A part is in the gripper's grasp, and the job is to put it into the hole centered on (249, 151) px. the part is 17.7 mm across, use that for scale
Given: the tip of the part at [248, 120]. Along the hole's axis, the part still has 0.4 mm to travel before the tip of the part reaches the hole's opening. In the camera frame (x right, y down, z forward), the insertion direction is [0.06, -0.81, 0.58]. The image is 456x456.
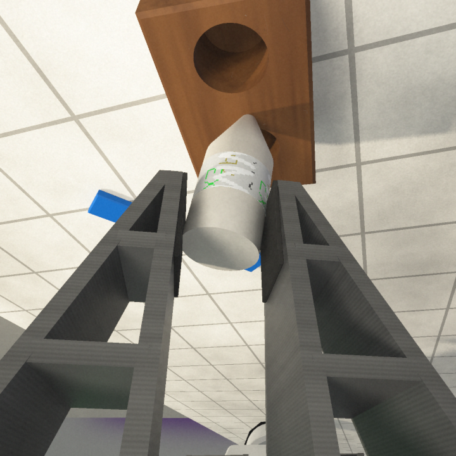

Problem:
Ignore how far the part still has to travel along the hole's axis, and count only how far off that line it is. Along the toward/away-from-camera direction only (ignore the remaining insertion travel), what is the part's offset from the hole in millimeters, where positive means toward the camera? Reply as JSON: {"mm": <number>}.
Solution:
{"mm": 11.9}
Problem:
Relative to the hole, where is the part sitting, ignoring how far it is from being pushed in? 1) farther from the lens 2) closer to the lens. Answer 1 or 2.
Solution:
2
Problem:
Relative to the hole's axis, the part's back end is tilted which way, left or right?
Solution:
left
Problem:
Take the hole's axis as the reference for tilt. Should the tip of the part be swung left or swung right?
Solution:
It should be swung left.
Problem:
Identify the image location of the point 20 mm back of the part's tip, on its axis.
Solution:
[236, 172]
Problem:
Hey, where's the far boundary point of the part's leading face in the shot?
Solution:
[248, 126]
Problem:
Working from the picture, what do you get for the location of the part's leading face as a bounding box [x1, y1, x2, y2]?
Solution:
[240, 114, 256, 126]
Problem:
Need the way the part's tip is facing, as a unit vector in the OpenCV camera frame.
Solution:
[0.18, -0.81, 0.56]
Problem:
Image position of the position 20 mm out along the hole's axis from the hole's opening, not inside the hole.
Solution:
[248, 201]
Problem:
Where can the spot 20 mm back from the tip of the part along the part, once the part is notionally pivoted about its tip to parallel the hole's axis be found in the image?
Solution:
[246, 172]
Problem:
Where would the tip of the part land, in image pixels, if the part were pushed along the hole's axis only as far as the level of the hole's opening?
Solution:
[248, 119]
